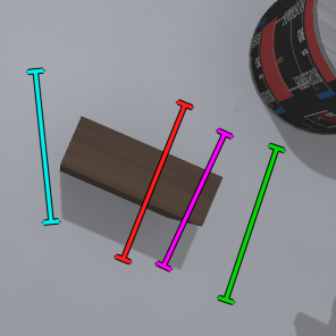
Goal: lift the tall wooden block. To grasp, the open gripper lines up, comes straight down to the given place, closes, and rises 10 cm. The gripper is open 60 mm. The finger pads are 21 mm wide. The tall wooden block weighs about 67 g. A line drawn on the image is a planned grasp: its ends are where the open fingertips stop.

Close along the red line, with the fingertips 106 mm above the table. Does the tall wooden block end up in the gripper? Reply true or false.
false
